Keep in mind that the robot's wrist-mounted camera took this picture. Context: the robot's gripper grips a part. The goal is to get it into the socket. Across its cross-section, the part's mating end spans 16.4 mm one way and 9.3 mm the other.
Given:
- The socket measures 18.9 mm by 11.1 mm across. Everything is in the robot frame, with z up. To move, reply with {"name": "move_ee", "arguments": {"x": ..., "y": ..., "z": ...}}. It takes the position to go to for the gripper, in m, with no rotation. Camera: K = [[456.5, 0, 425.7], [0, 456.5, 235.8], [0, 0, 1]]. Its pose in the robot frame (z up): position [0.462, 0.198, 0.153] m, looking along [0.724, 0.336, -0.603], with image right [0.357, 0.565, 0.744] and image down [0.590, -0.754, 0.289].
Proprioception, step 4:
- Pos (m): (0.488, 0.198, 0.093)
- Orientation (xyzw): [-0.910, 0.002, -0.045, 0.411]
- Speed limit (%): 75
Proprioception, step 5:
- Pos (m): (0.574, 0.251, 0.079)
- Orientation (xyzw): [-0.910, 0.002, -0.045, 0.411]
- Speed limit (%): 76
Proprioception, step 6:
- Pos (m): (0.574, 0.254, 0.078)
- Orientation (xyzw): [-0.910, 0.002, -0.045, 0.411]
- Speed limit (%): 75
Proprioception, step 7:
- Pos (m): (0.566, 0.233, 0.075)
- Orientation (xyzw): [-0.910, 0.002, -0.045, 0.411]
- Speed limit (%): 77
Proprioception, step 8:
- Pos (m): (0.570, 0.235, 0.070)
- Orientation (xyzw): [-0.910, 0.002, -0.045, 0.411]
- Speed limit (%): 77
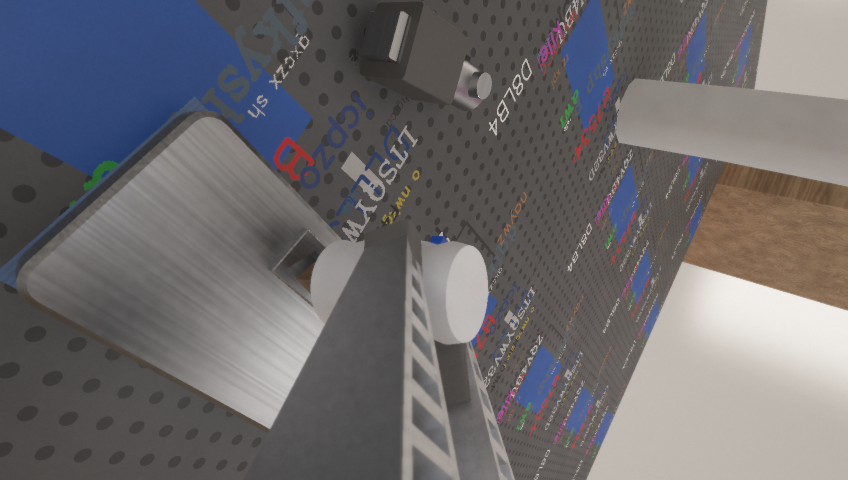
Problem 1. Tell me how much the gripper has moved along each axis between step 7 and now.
(0.004, 0.002, -0.005)
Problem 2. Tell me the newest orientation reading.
[-0.910, 0.002, -0.045, 0.411]
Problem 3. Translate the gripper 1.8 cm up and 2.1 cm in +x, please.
{"name": "move_ee", "arguments": {"x": 0.591, "y": 0.235, "z": 0.088}}
